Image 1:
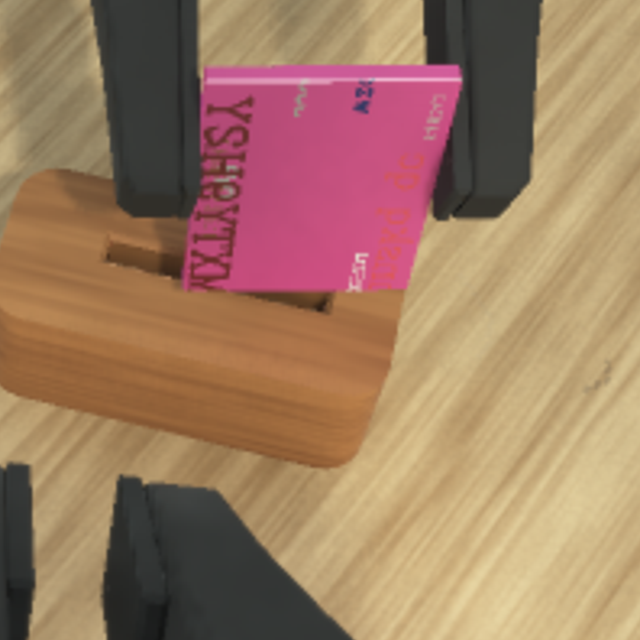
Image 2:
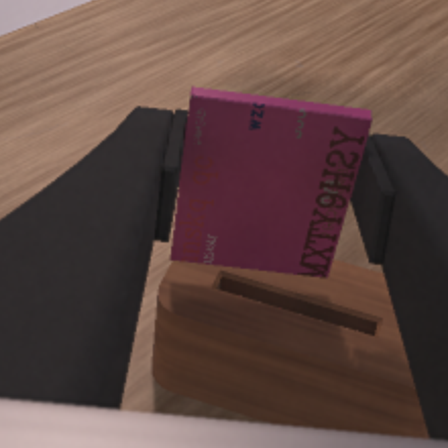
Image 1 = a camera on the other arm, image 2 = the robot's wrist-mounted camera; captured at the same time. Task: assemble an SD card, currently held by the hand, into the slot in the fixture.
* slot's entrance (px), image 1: [217, 273]
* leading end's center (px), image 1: [294, 283]
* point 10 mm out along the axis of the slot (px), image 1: [228, 220]
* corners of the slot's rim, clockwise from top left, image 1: [111, 237], [330, 288], [325, 309], [105, 258]
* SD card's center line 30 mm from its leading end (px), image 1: [330, 87]
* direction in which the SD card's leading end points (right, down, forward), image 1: [-0.02, 0.57, 0.82]
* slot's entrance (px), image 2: [297, 302]
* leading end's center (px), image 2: [249, 264]
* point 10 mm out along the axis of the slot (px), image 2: [306, 254]
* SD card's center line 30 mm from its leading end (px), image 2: [279, 114]
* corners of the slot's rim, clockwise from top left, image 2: [222, 273], [378, 319], [375, 333], [216, 286]
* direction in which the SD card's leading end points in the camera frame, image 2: [-0.15, 0.78, 0.60]
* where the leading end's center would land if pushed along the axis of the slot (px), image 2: [247, 281]
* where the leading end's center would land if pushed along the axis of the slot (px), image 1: [289, 301]

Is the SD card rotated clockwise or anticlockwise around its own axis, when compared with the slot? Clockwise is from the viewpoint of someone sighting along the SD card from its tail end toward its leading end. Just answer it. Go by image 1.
anticlockwise

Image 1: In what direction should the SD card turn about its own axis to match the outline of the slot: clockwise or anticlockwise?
clockwise

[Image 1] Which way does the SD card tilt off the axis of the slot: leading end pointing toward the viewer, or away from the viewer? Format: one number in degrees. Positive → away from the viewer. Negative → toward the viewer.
-4.2

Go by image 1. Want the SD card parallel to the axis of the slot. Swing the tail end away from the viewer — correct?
no

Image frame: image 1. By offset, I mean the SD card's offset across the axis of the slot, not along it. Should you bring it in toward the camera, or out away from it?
Out away from it

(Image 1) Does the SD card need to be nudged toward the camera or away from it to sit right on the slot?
Away from it
